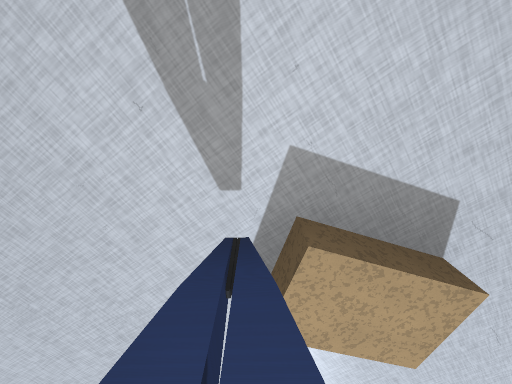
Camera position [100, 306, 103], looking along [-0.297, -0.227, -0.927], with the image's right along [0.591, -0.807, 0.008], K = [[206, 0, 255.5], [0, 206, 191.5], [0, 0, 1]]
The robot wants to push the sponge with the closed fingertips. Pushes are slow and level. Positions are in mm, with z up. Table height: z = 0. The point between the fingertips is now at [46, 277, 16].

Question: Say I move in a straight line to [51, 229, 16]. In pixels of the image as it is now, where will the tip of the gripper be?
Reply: [316, 277]

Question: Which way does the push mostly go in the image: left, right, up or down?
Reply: right

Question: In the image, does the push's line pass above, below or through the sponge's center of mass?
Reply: Through it

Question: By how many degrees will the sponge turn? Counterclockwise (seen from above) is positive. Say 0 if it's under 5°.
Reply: 0
